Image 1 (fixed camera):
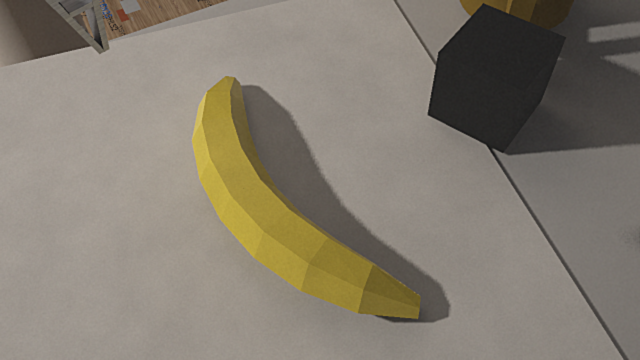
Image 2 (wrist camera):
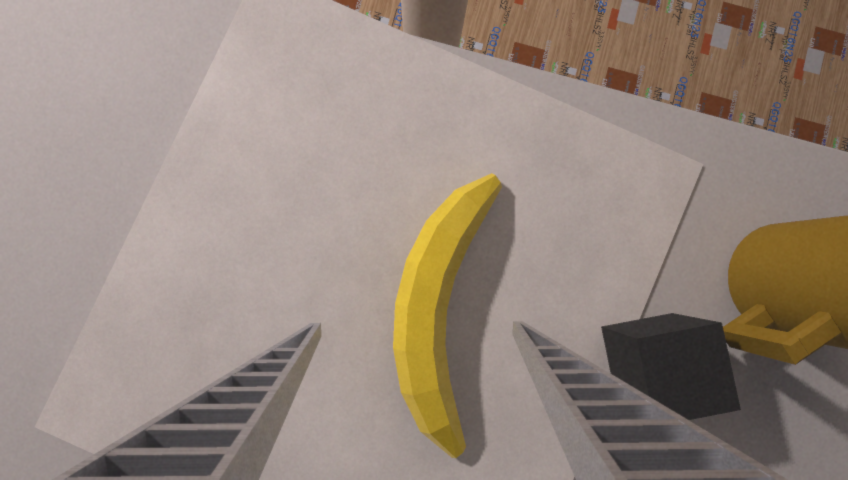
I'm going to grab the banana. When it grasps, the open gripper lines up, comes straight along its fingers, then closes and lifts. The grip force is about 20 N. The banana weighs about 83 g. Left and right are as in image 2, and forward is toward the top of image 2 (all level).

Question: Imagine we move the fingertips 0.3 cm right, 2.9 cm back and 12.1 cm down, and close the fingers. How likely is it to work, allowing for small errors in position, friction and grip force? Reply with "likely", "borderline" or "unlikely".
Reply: likely

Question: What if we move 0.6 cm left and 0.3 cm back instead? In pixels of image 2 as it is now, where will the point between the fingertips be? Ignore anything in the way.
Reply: (400, 338)

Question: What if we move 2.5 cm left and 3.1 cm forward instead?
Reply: (341, 237)

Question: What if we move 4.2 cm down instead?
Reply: (417, 314)

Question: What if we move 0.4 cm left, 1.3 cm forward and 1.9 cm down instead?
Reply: (407, 285)

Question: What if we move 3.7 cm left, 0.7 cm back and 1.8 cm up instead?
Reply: (289, 362)

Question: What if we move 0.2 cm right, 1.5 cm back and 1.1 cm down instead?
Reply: (422, 366)

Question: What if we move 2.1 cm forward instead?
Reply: (417, 266)
